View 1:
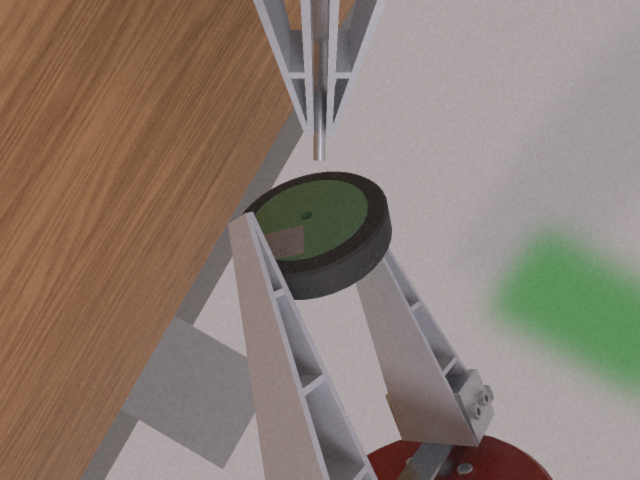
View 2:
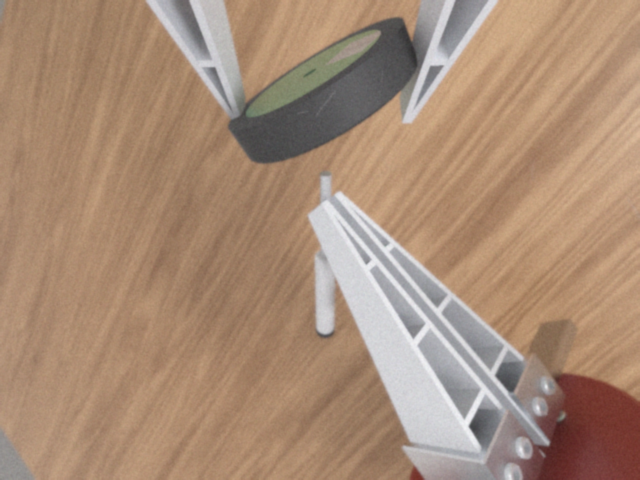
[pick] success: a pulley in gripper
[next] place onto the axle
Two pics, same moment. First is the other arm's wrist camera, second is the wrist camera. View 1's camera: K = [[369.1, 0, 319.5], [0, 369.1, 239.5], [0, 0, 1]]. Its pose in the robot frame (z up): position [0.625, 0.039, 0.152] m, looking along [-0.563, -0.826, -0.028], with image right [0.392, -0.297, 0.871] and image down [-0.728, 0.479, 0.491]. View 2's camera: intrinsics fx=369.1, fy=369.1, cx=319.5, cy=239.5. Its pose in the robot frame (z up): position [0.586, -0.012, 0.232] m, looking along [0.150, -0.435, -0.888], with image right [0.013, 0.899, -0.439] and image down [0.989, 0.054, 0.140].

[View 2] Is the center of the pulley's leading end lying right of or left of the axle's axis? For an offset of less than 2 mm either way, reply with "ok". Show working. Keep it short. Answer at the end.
Leading end at (328, 108), axle at (325, 173)
Gap along the axis ≈ 16.4 mm
Pushed straight on, it lands at (327, 166)
Its miss has a component of 2.1 px right
Scale that way ≈ 3.56 px/mm
Offset = 2.1 / 3.56 = 0.6 mm
Answer: ok

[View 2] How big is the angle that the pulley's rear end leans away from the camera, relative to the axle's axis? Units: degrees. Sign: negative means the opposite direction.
3

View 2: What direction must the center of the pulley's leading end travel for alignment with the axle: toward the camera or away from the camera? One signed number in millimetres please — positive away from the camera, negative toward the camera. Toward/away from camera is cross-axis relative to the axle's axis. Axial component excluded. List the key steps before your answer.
View 2: leading end at (328, 108), axle at (325, 173)
View 1: leading end at (306, 215), axle at (319, 160)
Let g be the gap along the axis, d the offset away from view 2's camera, and s the offset to the right in view 2
s ≈ 0.6 mm
In view 2 it looks 16.5 mm out along the axis: 0.88 g + 0.48 d = 16.5
In view 1 it looks -3.8 mm across the axis (right is positive): -0.78 d - 0.63 s = -3.8
Solving: g = 16.4 mm, d = 4.4 mm
Answer: -4.4
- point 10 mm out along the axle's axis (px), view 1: (319, 195)
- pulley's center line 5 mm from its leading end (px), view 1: (310, 228)
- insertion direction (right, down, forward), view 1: [0.01, -0.96, -0.29]
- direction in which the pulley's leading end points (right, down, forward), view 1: [-0.26, -0.73, -0.63]
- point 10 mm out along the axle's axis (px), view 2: (325, 139)
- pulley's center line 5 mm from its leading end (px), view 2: (318, 90)
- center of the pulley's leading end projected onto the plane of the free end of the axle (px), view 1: (306, 159)
